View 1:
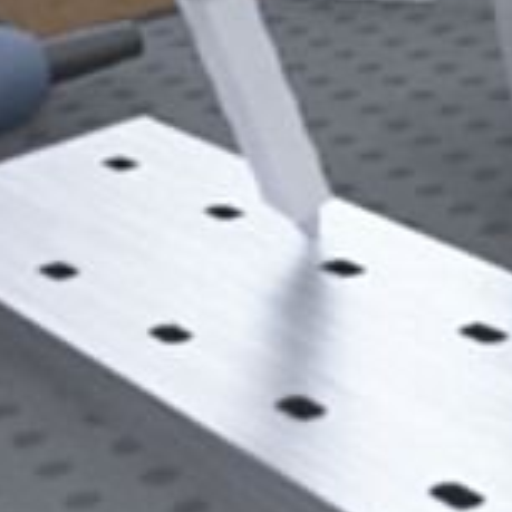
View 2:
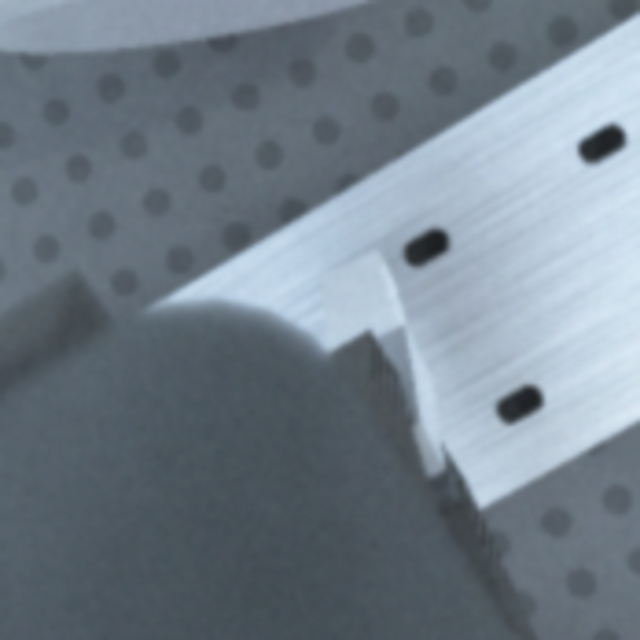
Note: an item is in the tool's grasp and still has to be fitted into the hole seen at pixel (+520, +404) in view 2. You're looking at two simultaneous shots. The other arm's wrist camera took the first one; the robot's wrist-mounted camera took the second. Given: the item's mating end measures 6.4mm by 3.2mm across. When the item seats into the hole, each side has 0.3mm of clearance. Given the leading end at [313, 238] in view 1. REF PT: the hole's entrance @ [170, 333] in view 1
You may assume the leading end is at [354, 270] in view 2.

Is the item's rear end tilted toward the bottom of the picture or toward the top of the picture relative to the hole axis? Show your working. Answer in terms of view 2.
Leading end at [354, 270]
20 mm back along its center line: [364, 314]
If it were straight, that would be at [343, 281]
The difference has a component of 33.4 px toward the bottom of the picture
At about 7.3 px/mm, that's 33.4 / 7.3 = 4.6 mm
Its rear end leans asin(4.6 / 20) = 13° that way, so its leading end points toward the top of the picture
=> down

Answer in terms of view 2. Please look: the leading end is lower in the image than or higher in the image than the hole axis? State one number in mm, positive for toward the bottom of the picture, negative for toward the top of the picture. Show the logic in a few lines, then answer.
Leading end at [354, 270], hole at [520, 404]
Gap along the axis ≈ 0.4 mm
Pushed straight in, it lands at [354, 269]
Its miss has a component of 131.9 px toward the top of the picture
Scale that way ≈ 6.64 px/mm
Offset = 131.9 / 6.64 = 19.9 mm
=> -19.9

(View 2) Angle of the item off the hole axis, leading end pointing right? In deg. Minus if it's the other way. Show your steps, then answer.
Leading end at [354, 270]
20 mm back along its center line: [364, 314]
If it were straight, that would be at [343, 281]
The difference has a component of 20.6 px right
At about 7.25 px/mm, that's 20.6 / 7.25 = 2.8 mm
Its rear end leans asin(2.8 / 20) = 8° that way, so its leading end points left
=> -8
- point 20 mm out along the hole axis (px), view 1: [146, 187]
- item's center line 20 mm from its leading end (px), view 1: [263, 115]
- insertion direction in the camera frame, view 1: [0.11, 0.86, 0.49]
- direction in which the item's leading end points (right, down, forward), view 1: [0.33, 0.73, 0.59]
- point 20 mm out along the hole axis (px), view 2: [526, 430]
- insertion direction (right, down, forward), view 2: [0.15, 0.00, 0.99]
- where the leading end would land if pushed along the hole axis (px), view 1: [313, 240]
